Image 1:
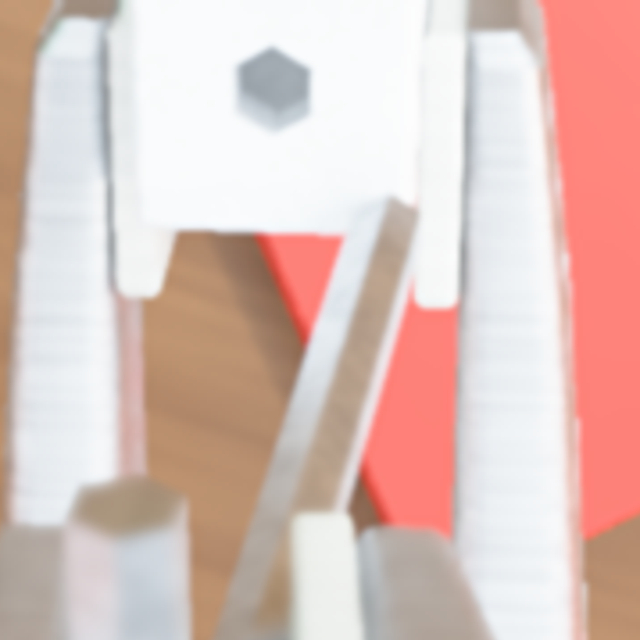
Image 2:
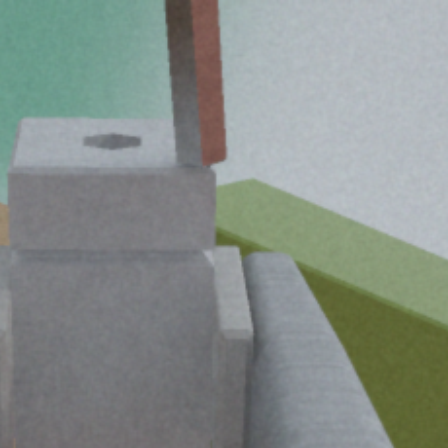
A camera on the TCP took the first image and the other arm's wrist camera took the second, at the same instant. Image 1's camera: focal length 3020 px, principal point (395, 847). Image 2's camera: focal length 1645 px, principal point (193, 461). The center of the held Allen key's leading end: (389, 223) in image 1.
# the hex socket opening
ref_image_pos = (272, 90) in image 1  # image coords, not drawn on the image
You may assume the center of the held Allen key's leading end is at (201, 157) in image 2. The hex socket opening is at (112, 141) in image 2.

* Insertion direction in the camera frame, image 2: [-0.02, 0.91, 0.42]
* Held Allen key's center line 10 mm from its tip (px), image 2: (192, 19)
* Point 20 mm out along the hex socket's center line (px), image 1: (235, 204)

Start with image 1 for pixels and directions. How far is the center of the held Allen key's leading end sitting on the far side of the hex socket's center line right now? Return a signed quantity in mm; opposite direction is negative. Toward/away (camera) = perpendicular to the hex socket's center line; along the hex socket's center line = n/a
5.1

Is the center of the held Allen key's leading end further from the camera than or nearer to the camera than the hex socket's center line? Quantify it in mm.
Further, 5.1 mm
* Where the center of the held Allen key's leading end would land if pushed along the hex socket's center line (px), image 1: (390, 220)

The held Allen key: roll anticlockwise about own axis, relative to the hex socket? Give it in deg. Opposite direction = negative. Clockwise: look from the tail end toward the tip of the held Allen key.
-1.1
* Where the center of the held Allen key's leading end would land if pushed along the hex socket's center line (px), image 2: (201, 165)
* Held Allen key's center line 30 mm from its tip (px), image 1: (294, 531)

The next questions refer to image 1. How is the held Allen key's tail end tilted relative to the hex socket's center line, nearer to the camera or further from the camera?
Further

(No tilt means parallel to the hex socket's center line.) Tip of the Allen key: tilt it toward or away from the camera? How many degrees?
Away, 11.1°

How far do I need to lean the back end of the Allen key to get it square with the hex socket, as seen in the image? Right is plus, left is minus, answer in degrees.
2.8°

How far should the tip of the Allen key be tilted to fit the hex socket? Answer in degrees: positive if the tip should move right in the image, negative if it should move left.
-2.8°
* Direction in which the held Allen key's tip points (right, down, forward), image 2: [0.06, 0.81, 0.58]
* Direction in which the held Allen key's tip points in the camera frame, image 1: [0.14, -0.62, 0.77]
